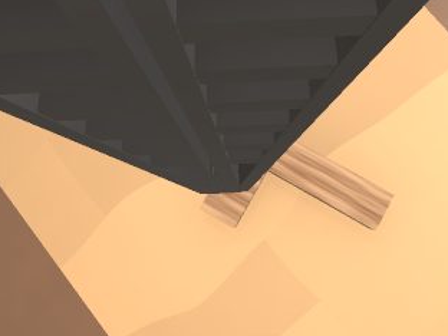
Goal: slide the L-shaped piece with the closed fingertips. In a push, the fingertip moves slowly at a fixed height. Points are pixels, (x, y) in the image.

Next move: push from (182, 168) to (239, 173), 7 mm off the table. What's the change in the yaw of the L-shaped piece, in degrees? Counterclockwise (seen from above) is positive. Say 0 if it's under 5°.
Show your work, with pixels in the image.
In the image, it goes mostly right.
The center of mass is at (289, 177).
The push's line passes through the center of mass.
Pushing right, through the center of mass, slides it with almost no turn.
Answer: 0
